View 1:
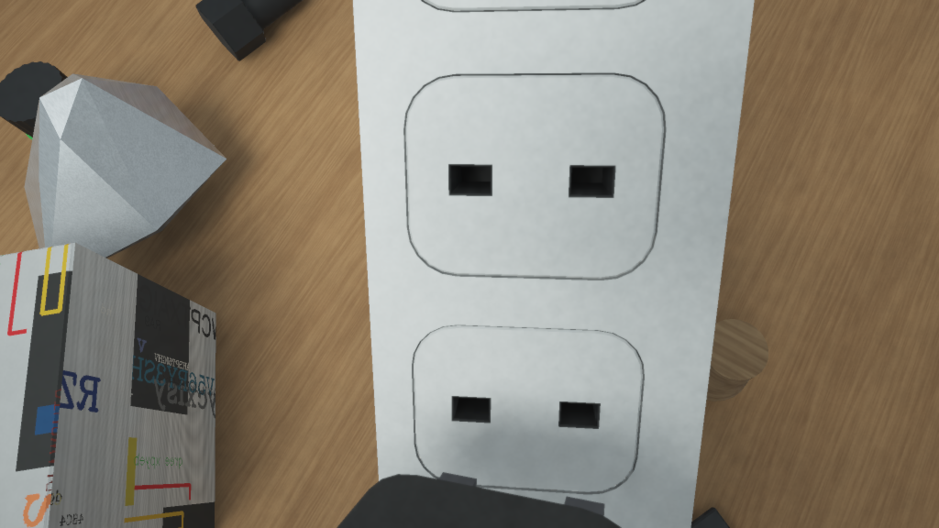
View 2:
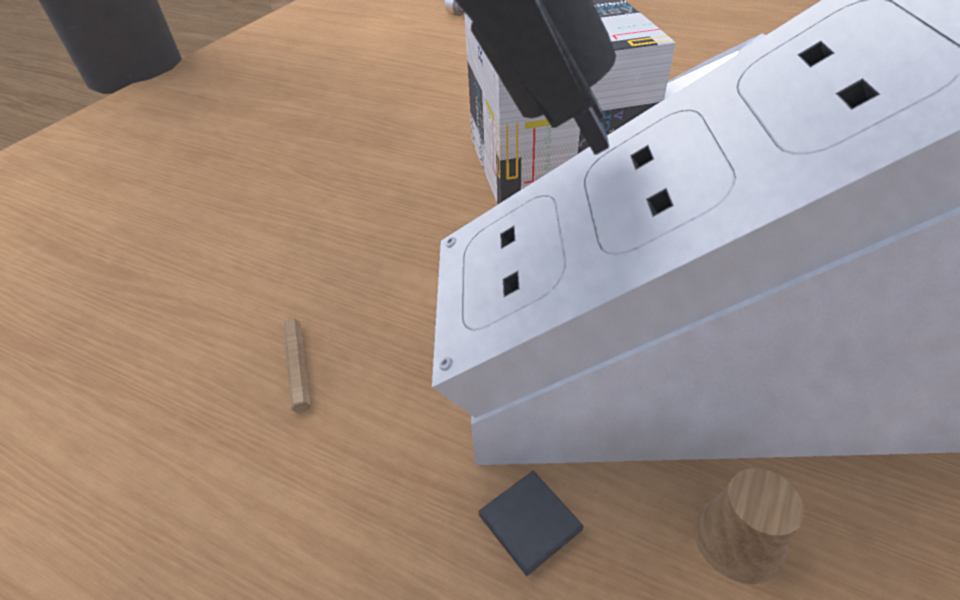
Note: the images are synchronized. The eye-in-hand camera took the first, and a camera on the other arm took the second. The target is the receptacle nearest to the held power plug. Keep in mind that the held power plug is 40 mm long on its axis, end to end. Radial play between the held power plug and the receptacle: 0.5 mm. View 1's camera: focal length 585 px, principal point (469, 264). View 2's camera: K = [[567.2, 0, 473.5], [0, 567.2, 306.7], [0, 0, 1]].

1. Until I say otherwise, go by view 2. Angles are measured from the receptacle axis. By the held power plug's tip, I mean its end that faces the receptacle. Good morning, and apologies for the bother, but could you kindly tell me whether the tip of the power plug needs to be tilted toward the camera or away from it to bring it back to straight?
Away
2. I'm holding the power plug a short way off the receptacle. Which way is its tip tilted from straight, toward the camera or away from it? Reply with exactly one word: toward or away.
toward
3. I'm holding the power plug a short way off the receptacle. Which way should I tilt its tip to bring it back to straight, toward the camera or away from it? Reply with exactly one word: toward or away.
away
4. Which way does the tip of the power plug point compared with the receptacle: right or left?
Left
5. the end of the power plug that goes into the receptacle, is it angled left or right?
left
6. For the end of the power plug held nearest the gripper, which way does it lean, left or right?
right
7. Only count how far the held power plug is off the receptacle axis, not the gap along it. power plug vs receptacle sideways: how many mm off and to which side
4.2 mm, left
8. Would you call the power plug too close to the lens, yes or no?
No
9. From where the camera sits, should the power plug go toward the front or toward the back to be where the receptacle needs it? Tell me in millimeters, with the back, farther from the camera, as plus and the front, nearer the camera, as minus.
-0.7 mm
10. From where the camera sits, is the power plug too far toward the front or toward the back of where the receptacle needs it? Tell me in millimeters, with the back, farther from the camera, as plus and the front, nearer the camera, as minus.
+0.7 mm
